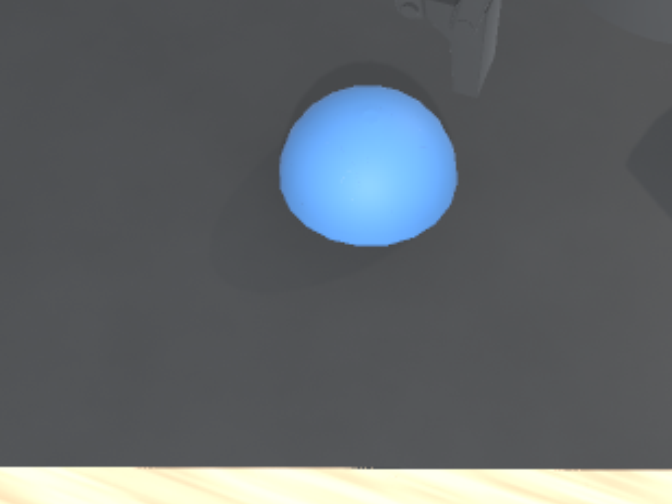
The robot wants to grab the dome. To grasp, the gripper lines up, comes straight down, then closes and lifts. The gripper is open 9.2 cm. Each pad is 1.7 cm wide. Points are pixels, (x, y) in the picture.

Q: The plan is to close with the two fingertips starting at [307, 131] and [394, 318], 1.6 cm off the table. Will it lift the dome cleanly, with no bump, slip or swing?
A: No
